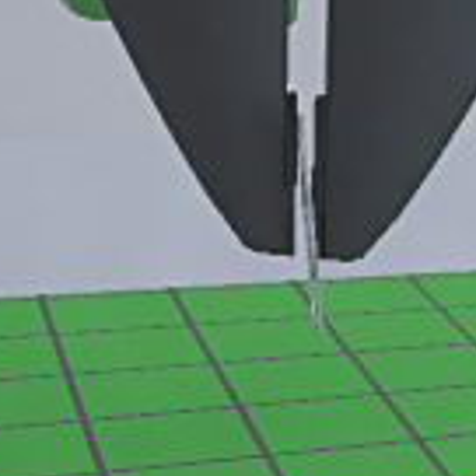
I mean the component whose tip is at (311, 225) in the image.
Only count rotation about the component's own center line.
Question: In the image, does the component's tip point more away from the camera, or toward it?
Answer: toward
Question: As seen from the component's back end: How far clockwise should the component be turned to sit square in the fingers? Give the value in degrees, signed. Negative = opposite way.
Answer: -6
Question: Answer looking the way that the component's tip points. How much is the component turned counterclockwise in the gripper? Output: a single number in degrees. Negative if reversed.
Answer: -6
